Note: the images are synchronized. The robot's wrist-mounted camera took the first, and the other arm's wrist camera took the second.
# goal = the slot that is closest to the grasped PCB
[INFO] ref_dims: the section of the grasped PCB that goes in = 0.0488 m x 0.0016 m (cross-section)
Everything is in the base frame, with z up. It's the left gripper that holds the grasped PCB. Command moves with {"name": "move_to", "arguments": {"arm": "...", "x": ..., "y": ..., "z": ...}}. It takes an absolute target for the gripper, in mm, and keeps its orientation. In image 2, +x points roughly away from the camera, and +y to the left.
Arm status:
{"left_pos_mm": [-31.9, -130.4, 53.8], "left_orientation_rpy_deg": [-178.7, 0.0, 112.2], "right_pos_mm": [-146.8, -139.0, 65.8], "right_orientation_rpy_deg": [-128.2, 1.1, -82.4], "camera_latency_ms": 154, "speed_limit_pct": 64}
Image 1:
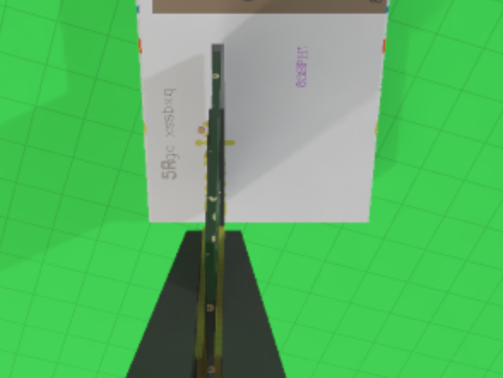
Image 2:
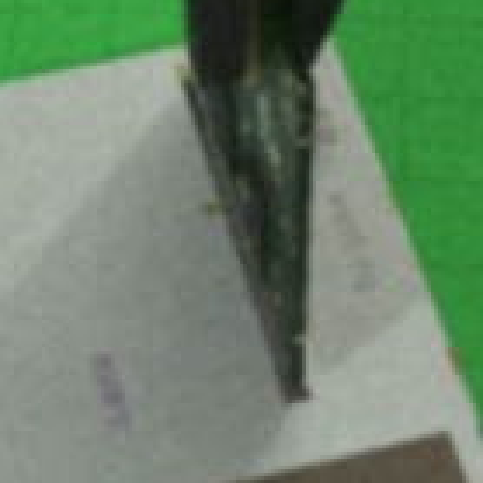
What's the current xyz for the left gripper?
[-31.9, -130.4, 53.8]
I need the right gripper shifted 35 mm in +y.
{"name": "move_to", "arguments": {"arm": "right", "x": -146.8, "y": -104.0, "z": 65.8}}
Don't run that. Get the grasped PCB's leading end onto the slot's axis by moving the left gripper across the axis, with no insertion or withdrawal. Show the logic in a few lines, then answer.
Now at [-31.9, -130.4, 53.8]
Move by [0.1, 0.1, 0.0]
x: -31.9 + 0.1 = -31.8
y: -130.4 + 0.1 = -130.3
z: 53.8 + 0.0 = 53.8
Answer: {"name": "move_to", "arguments": {"arm": "left", "x": -31.8, "y": -130.3, "z": 53.8}}
